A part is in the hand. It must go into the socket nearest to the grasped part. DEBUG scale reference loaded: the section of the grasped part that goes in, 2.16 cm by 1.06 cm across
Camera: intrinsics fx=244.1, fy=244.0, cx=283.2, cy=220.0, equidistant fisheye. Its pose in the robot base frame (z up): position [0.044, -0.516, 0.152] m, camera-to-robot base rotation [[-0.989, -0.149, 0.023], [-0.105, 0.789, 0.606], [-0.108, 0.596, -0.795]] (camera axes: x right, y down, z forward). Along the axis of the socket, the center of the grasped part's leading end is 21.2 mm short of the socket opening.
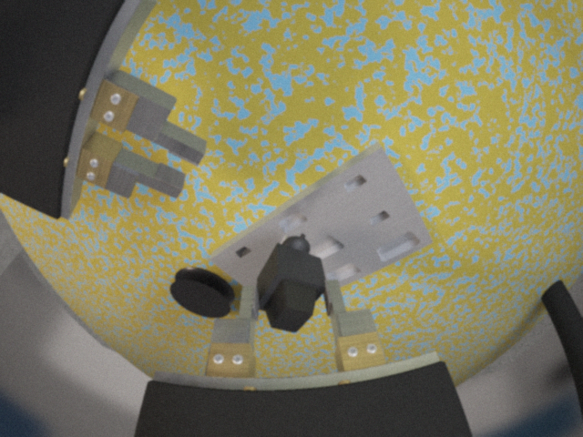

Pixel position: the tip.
[286, 246]
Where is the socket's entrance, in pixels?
[291, 221]
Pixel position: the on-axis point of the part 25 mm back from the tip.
[288, 272]
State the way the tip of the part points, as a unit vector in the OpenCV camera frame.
[-0.03, -0.52, 0.85]
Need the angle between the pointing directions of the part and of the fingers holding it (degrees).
0
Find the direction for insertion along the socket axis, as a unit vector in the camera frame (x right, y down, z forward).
[0.11, -0.60, 0.80]
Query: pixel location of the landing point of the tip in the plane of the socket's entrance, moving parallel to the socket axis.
[289, 227]
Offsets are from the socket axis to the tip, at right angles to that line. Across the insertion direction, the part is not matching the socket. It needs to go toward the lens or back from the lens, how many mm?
Toward the lens, 5 mm.
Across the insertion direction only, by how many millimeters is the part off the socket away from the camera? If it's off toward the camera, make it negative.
+5 mm
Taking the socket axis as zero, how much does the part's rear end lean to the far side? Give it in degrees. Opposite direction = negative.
-6
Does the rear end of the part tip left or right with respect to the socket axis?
right
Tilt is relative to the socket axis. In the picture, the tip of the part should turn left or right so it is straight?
right
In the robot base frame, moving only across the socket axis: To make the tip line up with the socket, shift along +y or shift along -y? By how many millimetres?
5 mm -y
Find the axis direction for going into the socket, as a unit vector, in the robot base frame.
[0.00, 0.00, -1.00]
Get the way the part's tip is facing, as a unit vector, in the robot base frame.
[0.12, 0.11, -0.99]
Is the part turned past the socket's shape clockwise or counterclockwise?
counterclockwise
